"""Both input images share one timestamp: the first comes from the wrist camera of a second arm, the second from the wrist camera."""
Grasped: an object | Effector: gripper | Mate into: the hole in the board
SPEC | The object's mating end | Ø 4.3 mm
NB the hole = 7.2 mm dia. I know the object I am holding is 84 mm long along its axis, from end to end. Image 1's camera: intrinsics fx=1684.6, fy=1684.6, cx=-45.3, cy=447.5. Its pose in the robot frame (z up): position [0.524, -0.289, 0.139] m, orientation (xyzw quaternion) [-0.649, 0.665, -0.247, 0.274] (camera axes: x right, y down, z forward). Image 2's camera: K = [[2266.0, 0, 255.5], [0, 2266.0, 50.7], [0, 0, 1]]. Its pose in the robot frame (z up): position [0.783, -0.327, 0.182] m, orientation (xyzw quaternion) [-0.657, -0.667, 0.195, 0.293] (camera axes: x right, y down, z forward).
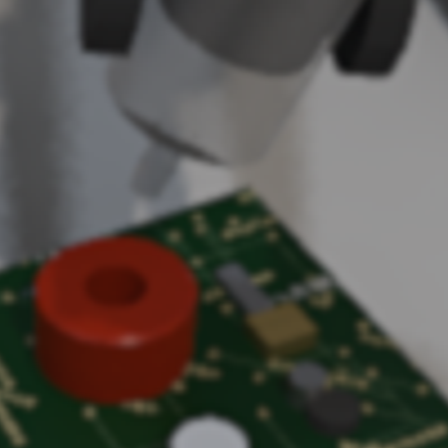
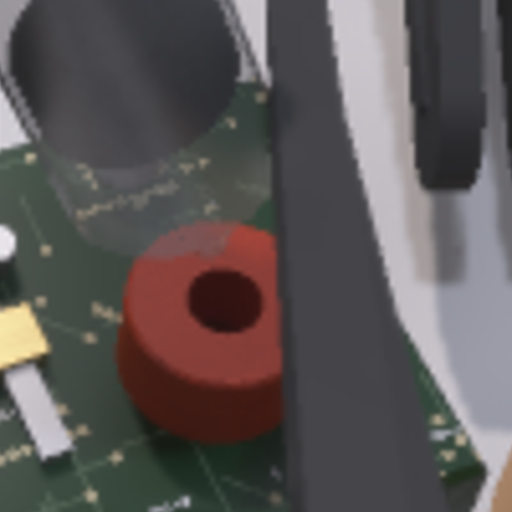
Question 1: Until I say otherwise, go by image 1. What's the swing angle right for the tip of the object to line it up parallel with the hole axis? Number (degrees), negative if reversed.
+22
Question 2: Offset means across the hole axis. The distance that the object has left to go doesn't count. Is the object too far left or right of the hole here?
right
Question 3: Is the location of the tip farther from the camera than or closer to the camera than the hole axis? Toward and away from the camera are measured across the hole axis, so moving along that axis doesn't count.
farther
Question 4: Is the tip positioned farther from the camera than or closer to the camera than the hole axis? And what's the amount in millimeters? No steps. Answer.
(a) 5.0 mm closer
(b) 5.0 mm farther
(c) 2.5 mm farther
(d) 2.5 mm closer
c
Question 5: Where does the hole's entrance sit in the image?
(115, 286)
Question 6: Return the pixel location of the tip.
(144, 189)
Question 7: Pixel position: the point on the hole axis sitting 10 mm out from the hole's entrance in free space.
(117, 216)
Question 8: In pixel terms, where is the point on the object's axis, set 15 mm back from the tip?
(203, 79)
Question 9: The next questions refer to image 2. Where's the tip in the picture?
(208, 243)
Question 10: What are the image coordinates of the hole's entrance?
(225, 300)
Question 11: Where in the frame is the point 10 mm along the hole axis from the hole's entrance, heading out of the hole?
(239, 236)
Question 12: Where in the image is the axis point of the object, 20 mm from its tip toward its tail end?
(143, 100)
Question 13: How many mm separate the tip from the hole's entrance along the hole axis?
11.9 mm
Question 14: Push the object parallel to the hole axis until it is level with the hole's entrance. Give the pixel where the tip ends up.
(192, 319)
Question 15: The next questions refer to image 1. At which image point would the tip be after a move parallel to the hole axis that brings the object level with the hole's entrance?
(140, 272)
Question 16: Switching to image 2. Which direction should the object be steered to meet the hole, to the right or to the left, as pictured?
It should be steered to the right.
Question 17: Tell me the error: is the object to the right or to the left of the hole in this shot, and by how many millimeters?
To the left, 2.5 millimeters
